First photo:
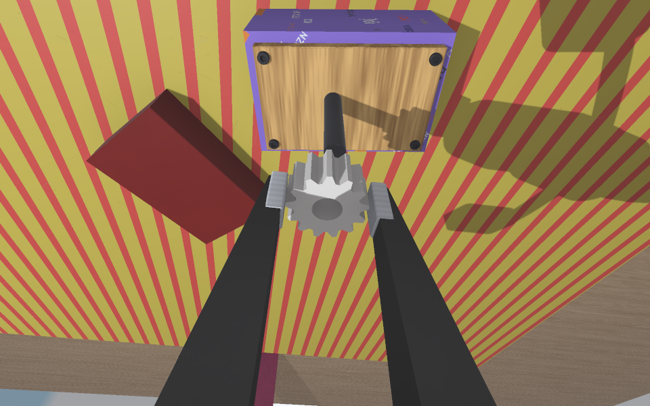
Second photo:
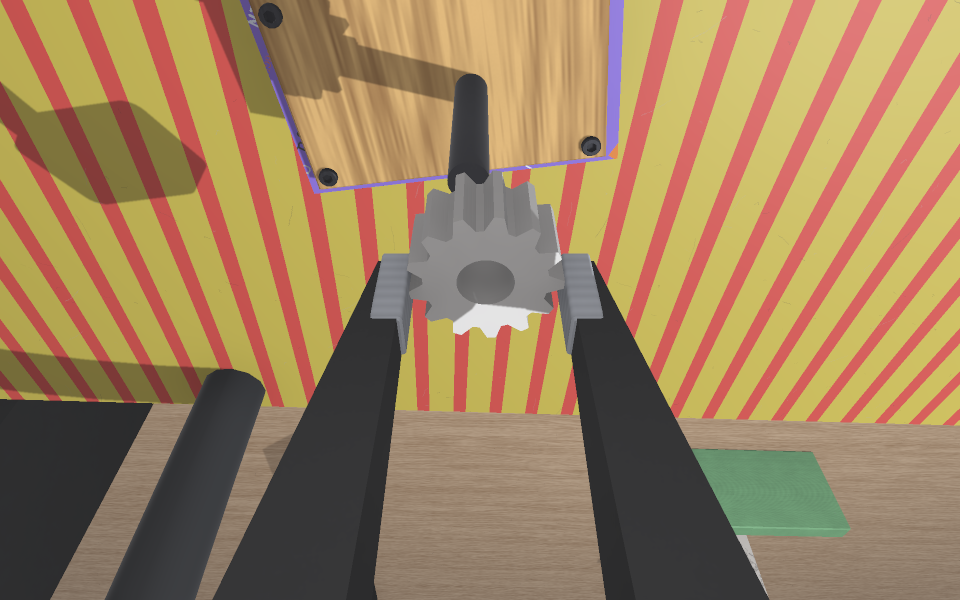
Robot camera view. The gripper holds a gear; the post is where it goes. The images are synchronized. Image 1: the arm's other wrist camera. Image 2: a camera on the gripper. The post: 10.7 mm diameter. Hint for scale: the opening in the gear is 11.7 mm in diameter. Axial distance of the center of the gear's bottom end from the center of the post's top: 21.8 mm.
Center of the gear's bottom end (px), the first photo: [326, 181]
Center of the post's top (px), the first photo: [335, 153]
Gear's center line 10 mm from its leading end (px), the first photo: [327, 197]
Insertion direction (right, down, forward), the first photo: [0.00, -0.68, 0.73]
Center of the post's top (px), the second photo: [468, 181]
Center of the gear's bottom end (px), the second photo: [485, 233]
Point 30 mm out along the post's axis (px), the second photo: [466, 255]
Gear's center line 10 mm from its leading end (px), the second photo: [485, 261]
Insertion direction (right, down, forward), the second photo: [0.00, -0.68, 0.73]
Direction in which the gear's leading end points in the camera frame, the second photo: [0.00, -0.68, 0.73]
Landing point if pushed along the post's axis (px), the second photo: [484, 182]
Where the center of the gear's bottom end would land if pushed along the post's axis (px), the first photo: [326, 152]
